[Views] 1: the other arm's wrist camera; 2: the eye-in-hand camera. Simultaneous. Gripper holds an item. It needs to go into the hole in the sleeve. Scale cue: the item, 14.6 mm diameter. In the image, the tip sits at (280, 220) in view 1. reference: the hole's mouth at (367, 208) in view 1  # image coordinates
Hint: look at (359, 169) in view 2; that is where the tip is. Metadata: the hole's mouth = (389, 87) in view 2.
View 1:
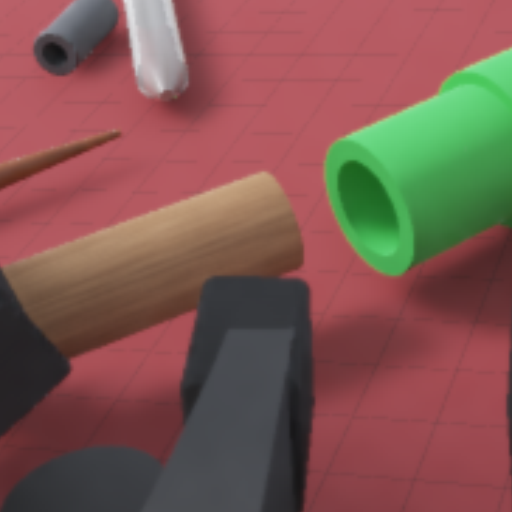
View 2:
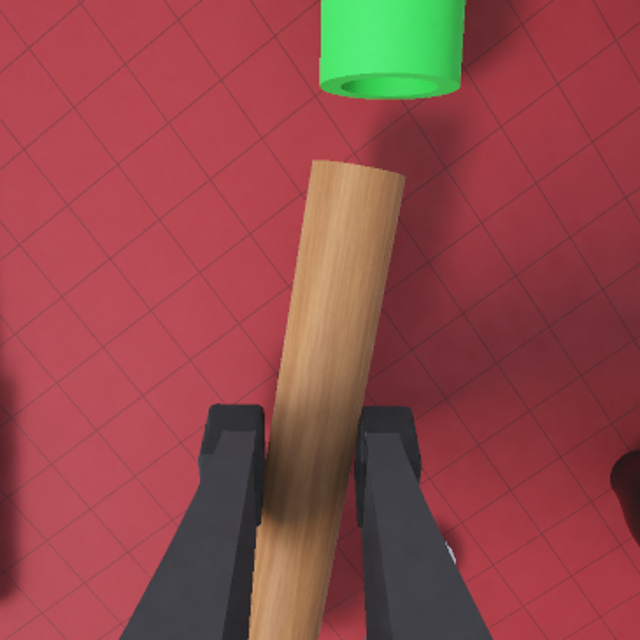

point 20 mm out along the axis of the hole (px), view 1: (251, 264)
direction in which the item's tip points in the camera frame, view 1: [0.86, -0.36, 0.36]
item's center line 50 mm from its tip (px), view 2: (306, 472)
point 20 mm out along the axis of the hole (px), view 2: (384, 223)
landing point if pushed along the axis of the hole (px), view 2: (361, 84)
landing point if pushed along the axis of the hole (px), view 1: (348, 188)
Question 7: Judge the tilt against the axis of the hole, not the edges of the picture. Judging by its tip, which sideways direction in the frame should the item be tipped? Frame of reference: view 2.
Left
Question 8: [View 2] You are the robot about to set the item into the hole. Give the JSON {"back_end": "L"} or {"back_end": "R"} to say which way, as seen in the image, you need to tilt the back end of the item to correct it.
{"back_end": "R"}
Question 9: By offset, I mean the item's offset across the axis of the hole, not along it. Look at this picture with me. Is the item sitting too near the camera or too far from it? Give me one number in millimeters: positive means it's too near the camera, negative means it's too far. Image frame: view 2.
+2 mm
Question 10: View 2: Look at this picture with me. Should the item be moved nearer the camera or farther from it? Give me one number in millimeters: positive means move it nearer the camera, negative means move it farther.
-2 mm
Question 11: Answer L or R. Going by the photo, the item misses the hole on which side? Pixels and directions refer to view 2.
L
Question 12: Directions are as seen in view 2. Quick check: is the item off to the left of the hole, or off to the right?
It's off to the left.
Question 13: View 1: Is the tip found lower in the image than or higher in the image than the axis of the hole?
higher
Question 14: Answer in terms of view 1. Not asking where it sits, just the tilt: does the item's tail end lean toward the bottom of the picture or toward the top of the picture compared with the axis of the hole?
up
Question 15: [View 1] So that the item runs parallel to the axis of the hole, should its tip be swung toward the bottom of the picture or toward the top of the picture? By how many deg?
up, 4°
